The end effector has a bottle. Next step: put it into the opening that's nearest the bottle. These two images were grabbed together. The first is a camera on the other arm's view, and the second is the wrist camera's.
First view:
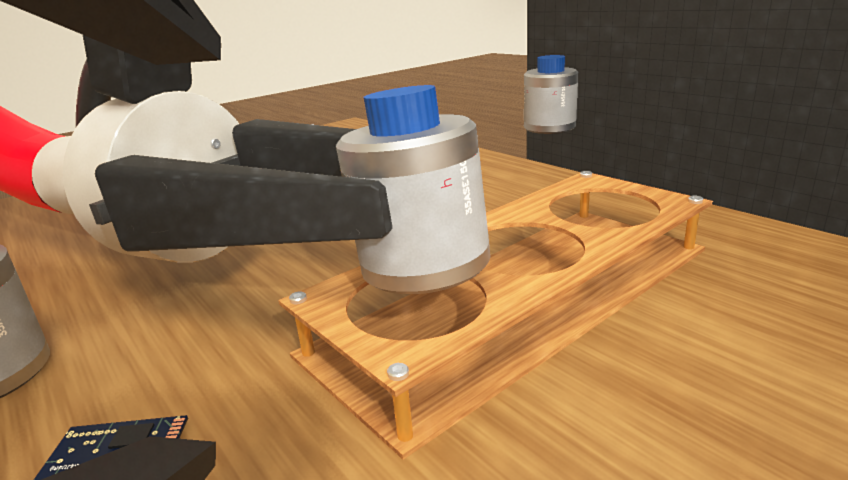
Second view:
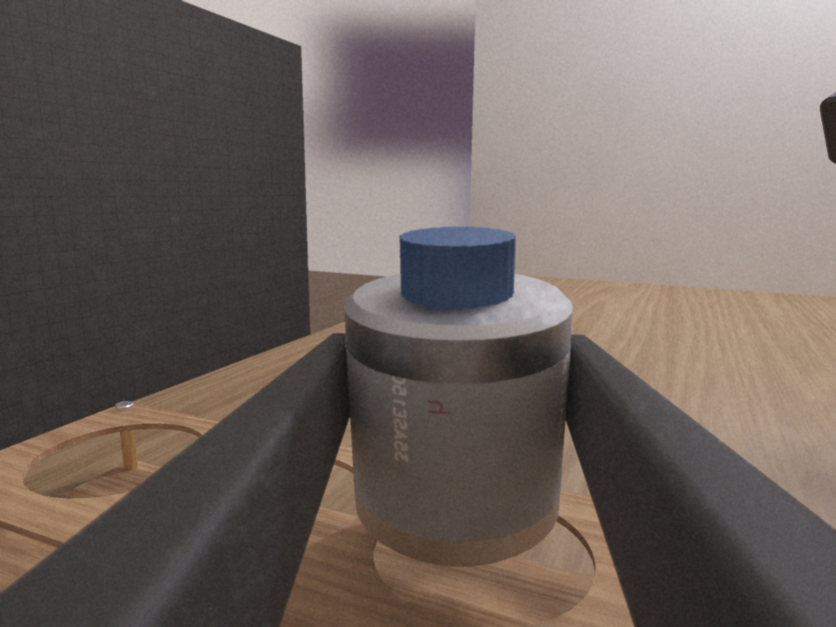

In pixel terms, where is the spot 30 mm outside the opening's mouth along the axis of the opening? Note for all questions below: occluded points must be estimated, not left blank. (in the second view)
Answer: (486, 428)
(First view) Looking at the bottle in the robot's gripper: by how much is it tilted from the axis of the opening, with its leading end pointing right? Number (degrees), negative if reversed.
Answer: +4
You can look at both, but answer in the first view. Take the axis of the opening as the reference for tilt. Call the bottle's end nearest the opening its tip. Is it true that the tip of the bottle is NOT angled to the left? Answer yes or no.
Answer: yes
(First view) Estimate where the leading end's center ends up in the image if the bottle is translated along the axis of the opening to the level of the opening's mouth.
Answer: (428, 292)
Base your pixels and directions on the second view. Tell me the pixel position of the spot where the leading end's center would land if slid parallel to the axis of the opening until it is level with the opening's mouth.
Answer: (455, 542)
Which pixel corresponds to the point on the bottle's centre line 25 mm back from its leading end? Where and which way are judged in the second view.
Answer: (456, 405)
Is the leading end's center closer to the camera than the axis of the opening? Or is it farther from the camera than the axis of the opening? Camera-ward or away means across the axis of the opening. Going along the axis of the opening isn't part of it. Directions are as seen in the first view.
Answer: farther
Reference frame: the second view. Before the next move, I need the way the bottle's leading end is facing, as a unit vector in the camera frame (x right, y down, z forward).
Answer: [0.02, 0.95, 0.30]
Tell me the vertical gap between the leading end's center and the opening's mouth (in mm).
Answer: 10.9
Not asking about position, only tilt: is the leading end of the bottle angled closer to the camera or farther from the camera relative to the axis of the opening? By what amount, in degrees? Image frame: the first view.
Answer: 4° closer
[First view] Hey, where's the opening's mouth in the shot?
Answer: (416, 299)
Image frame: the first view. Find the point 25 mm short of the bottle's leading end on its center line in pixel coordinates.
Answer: (416, 201)
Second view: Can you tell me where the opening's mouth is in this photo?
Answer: (482, 547)
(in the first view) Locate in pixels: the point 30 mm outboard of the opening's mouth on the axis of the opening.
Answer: (409, 224)
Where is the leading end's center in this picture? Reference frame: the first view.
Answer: (426, 266)
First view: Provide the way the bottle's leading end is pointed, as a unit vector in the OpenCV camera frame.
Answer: [0.14, 0.92, 0.36]
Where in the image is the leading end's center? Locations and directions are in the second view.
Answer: (456, 501)
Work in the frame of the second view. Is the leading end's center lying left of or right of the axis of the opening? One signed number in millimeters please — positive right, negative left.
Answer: -6.4
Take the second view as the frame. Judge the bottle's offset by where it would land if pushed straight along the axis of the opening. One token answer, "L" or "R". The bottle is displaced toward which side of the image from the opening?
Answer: L
